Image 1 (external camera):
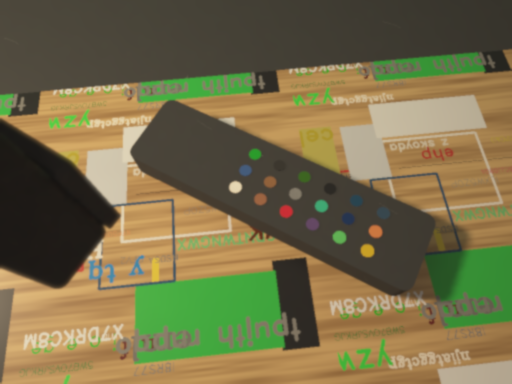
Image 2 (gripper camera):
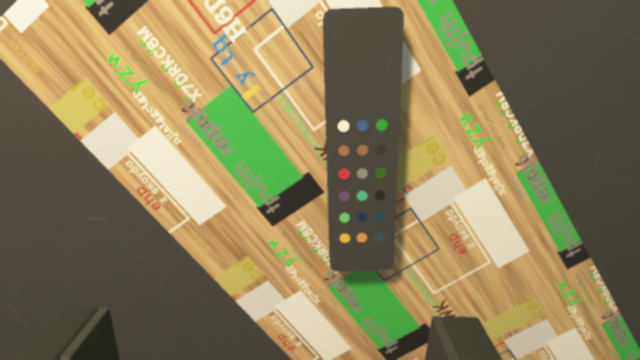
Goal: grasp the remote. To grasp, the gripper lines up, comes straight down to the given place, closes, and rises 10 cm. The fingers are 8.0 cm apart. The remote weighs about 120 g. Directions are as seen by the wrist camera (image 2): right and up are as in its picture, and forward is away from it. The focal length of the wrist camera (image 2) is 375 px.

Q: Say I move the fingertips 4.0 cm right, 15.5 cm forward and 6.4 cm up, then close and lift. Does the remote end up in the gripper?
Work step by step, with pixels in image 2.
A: Open fingertips: (302, 146) and (421, 149)
Their height above the table: 0.8 cm
Way in: clear.
The fingers overlap it by 1.1 cm from their tips.
Width at the pads: 4.7 cm
Once gripped, the pads press on it head-on.
Weight: about 120 g
Center of mass: (360, 151), 0.3 cm horizontally from the middle of where it's gripped
The pads can hold that.
Answer: Yes.
